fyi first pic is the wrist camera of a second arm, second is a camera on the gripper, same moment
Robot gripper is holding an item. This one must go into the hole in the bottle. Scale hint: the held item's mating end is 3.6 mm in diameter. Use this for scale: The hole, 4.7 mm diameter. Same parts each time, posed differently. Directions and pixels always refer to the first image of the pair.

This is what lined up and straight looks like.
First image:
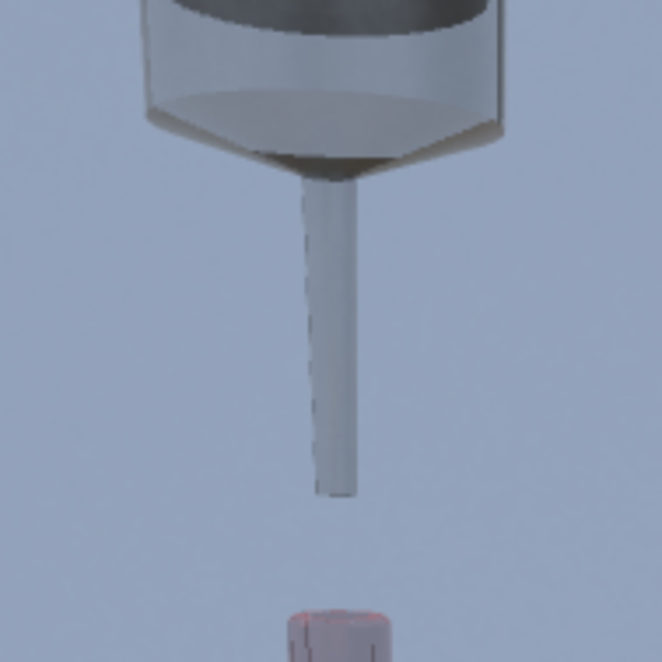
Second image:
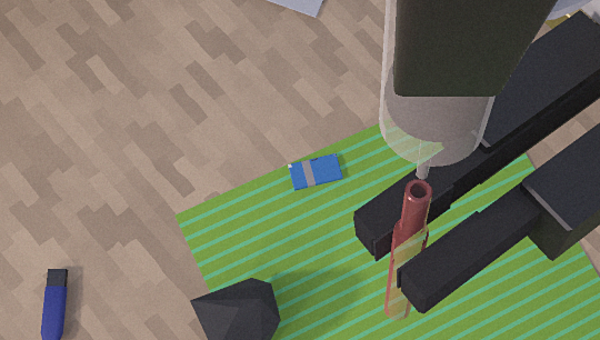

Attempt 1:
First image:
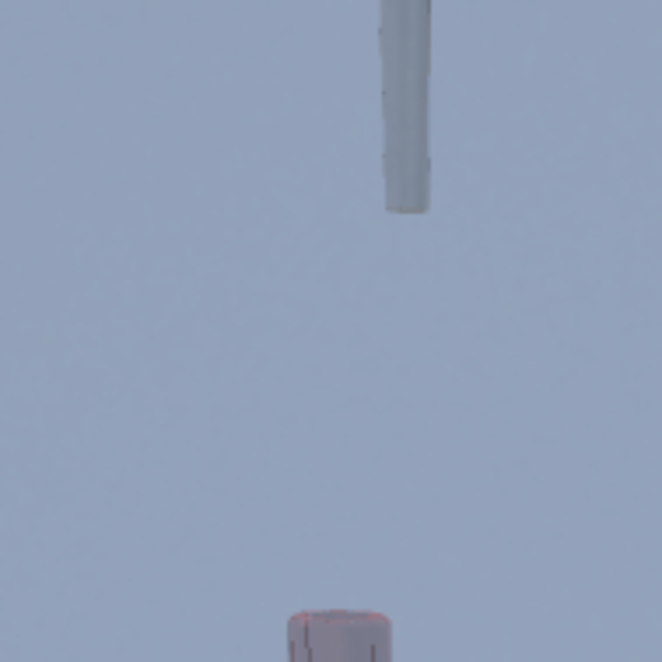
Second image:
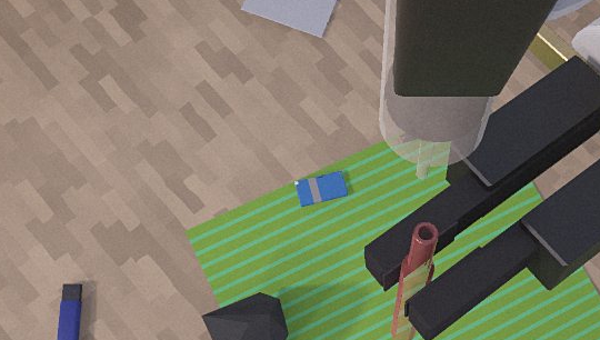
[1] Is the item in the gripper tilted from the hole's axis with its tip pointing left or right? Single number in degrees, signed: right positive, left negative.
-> 0

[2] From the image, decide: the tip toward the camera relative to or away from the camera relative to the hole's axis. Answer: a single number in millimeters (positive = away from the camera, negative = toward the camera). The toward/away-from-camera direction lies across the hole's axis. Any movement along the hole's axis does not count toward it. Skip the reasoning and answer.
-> +0.1

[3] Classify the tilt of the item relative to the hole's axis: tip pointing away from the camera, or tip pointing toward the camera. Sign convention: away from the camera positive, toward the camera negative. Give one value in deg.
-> 0
